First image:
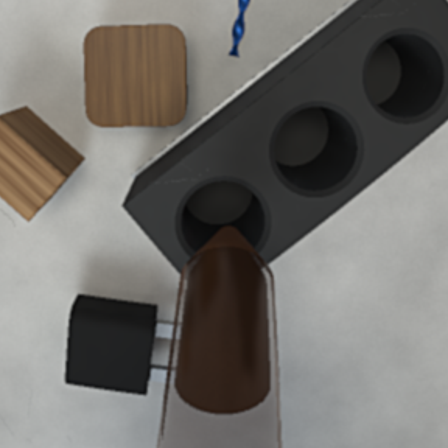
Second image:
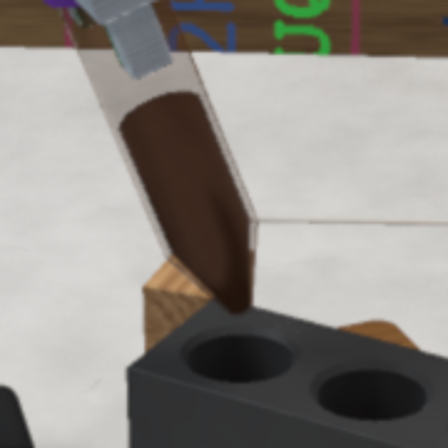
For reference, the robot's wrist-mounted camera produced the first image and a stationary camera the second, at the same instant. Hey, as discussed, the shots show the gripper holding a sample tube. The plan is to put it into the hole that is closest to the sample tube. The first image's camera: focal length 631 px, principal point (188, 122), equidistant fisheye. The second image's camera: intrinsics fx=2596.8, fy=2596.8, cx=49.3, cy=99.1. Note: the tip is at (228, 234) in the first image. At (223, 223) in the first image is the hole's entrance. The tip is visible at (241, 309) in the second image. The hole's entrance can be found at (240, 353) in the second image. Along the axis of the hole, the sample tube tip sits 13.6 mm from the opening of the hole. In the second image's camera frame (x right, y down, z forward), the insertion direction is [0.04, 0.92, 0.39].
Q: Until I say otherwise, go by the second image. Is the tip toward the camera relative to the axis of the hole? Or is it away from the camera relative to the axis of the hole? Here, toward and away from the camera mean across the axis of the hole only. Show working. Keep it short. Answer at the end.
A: The second image: tip at (241, 309), hole at (240, 353)
The first image: tip at (228, 234), hole at (223, 223)
Let g be the gap along the axis, d the offset away from the second image's camera, and s the offset to the right in the second image
s ≈ 0.5 mm
In the second image it looks 11.4 mm out along the axis: 0.88 g + 0.48 d = 11.4
In the first image it looks 1.0 mm across the axis (right is positive): -0.86 d + 0.51 s = 1.0
Solving: g = 13.4 mm, d = -0.9 mm
Answer: toward
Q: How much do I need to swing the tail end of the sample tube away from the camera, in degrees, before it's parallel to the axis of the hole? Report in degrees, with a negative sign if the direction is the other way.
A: 3
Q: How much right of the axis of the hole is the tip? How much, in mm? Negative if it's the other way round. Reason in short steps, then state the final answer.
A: Tip at (241, 309), hole at (240, 353)
Gap along the axis ≈ 13.6 mm
Pushed straight in, it lands at (242, 355)
Its miss has a component of 1.8 px right
Scale that way ≈ 3.76 px/mm
Offset = 1.8 / 3.76 = 0.5 mm
Answer: 0.5
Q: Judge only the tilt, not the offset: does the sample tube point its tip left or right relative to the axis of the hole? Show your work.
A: Tip at (241, 309)
50 mm back along its center line: (175, 151)
If it were straight, that would be at (239, 136)
The difference has a component of 63.6 px left
At about 3.9 px/mm, that's 63.6 / 3.9 = 16.3 mm
Its tail end leans asin(16.3 / 50) = 19° that way, so its tip points right
Answer: right
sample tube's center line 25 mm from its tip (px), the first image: (226, 286)
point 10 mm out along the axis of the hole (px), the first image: (224, 232)
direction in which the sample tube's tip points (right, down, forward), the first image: [0.07, -0.43, 0.90]
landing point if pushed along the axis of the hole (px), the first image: (226, 223)
